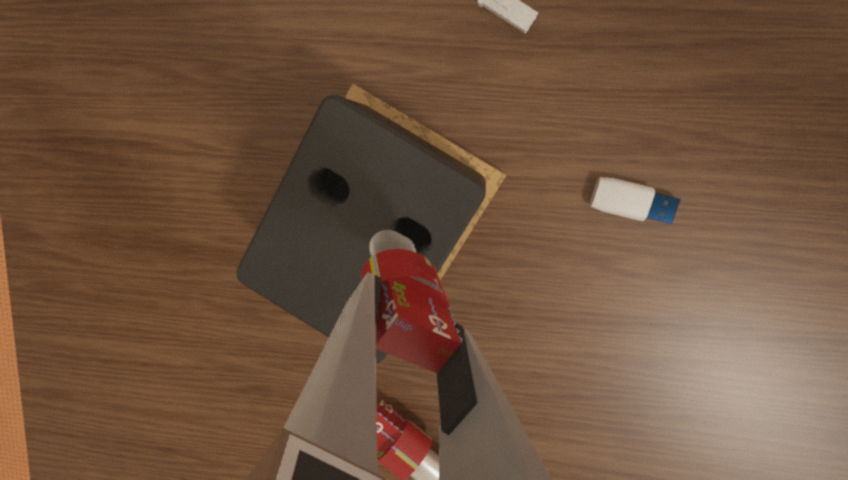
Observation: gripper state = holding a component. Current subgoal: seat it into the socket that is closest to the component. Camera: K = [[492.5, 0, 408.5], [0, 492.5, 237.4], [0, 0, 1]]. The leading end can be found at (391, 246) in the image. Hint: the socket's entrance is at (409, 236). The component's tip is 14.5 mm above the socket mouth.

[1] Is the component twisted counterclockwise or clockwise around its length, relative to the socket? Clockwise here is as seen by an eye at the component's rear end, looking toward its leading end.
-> Clockwise
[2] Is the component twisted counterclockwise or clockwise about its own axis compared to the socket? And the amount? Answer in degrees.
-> Clockwise, 3°
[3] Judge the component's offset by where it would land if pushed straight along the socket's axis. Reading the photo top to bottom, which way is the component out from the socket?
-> Toward the bottom
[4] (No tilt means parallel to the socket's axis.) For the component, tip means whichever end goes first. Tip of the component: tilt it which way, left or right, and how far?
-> 17° to the right
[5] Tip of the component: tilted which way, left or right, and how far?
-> 17° to the left
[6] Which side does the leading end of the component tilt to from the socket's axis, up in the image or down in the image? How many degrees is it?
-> Up, 17°
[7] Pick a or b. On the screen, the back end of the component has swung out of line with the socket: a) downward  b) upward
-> a
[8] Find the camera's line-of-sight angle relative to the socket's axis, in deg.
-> 14°
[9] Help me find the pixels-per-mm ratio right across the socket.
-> 2.5
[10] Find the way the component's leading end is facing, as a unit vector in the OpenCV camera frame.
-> [-0.16, -0.46, 0.87]
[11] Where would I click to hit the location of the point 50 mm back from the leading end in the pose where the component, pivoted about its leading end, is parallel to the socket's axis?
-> (357, 284)
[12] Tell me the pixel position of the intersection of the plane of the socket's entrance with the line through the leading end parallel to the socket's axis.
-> (398, 239)
